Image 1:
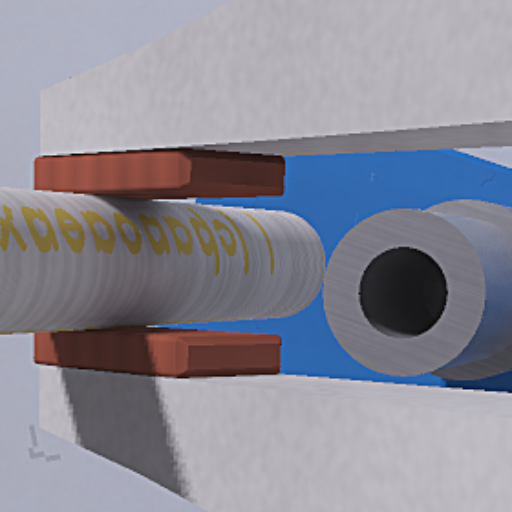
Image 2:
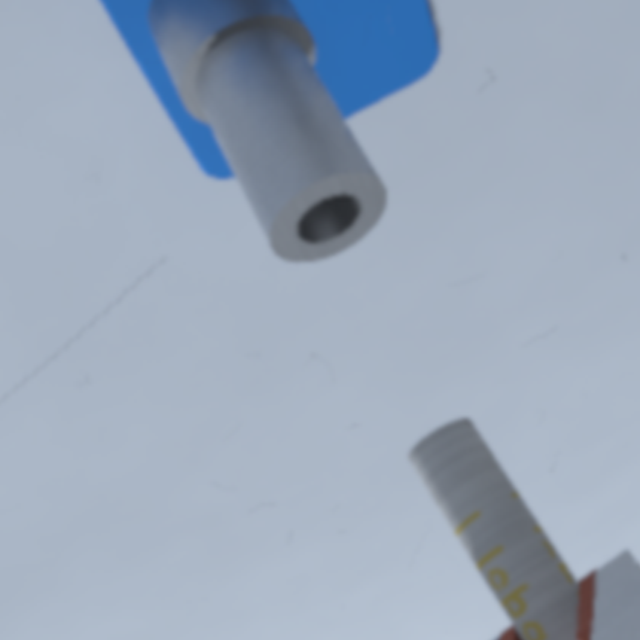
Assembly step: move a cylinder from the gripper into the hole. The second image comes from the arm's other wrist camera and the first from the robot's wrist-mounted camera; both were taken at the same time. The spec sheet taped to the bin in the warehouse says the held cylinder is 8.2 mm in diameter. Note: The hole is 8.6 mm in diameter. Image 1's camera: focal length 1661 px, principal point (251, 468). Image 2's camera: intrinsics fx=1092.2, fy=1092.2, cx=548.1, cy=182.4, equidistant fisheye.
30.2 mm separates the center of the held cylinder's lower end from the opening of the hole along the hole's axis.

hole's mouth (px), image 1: (402, 292)
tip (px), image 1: (276, 264)
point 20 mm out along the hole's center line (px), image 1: (344, 295)
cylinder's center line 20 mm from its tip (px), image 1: (156, 263)
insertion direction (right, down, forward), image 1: [0.33, -0.11, 0.94]
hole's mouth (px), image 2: (329, 219)
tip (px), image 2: (439, 439)
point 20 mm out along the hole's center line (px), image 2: (403, 349)
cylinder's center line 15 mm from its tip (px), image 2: (513, 553)
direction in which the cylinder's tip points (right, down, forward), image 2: [-0.54, -0.73, 0.42]
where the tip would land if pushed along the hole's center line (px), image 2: (324, 237)
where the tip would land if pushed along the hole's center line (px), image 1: (377, 266)
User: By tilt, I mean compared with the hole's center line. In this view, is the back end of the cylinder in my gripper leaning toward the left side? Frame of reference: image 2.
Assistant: No
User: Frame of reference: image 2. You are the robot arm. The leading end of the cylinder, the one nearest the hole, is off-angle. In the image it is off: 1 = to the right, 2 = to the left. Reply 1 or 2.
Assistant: 2
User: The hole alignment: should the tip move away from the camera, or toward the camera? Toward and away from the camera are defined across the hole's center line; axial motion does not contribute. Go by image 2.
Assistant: toward
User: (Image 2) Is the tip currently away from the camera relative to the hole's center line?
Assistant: yes
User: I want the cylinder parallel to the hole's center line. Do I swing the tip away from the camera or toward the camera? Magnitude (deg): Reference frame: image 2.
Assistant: away, 5°
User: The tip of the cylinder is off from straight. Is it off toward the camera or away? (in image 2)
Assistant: toward
